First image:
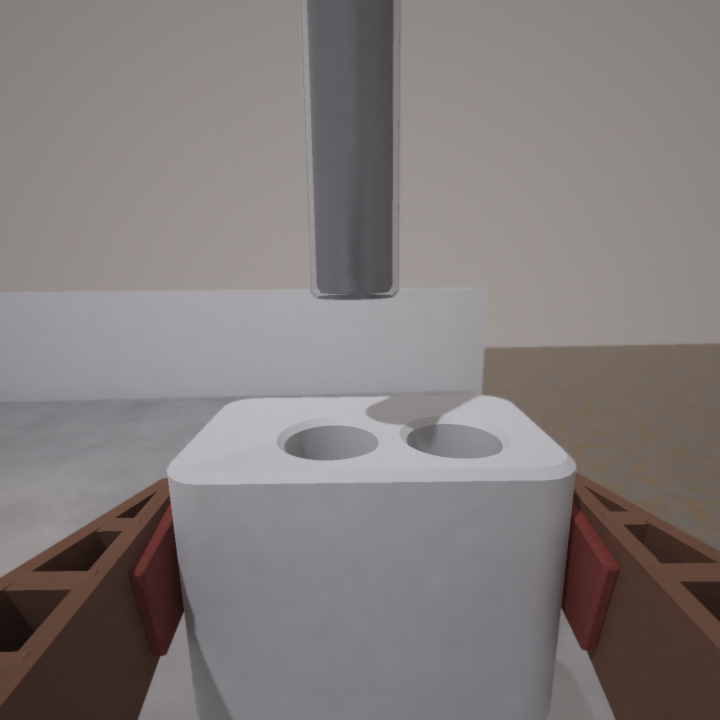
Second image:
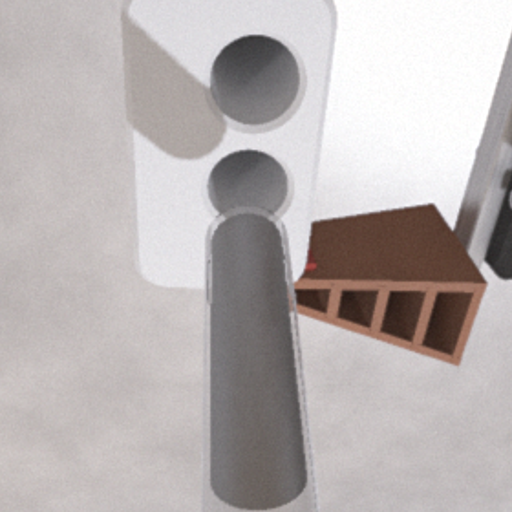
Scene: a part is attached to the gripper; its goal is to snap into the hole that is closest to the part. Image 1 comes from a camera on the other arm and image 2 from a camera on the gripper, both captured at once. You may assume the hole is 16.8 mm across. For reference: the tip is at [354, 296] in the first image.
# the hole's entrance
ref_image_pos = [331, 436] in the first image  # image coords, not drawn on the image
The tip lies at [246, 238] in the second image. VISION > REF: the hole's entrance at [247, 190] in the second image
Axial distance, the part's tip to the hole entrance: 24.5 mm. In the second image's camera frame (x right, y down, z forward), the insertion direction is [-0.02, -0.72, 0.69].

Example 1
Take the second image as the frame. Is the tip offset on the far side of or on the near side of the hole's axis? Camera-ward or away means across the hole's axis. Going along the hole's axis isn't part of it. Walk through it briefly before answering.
The second image: tip at [246, 238], hole at [247, 190]
The first image: tip at [354, 296], hole at [331, 436]
Let g be the gap along the axis, d the offset away from the second image's camera, and s the offset to the right in the second image
s ≈ -0.8 mm
In the second image it looks 8.2 mm out along the axis: 0.5 g + 0.87 d = 8.2
In the first image it looks 23.0 mm out along the axis: 0.92 g - 0.01 d - 0.39 s = 23.0
Solving: g = 24.6 mm, d = -4.7 mm
Final answer: Near side
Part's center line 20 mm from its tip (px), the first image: [352, 169]
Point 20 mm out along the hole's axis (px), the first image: [328, 324]
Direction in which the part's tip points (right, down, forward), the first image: [0.01, 0.98, 0.22]
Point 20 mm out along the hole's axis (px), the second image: [251, 246]
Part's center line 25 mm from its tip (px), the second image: [251, 328]
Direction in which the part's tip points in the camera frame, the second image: [-0.02, -0.72, 0.69]
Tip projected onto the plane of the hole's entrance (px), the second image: [242, 170]
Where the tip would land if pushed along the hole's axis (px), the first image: [356, 433]
